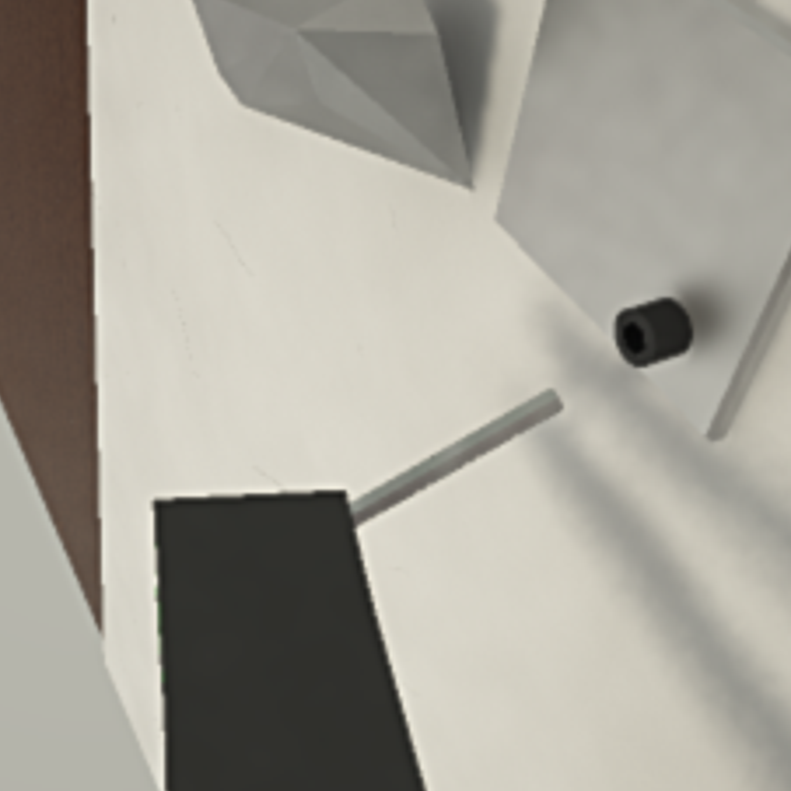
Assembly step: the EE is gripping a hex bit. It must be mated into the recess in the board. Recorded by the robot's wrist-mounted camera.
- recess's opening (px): (634, 338)
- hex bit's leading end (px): (556, 399)
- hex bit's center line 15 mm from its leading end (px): (449, 460)
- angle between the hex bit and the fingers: 72°
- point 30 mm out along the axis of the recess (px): (409, 409)
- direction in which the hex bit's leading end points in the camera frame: [0.86, -0.50, -0.06]
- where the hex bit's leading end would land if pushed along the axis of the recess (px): (609, 382)

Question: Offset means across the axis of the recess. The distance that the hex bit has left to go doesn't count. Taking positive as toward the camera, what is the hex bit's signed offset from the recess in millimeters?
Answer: -7.4 mm

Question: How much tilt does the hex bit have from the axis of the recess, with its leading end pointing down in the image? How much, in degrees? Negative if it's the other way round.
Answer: -12

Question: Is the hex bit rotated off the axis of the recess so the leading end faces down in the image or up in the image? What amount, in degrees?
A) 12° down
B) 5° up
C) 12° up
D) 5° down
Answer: C

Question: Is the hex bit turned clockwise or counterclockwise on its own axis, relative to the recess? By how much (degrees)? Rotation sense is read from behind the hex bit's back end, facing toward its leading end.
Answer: Can't tell exactly from this view: probably between 36° clockwise and 9° counterclockwise. I'd look again from closer, or from another side.

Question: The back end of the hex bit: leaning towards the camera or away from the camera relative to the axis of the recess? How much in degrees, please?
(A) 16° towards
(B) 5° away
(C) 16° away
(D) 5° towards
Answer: C

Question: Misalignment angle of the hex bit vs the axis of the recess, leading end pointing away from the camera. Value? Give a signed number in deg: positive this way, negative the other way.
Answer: -16
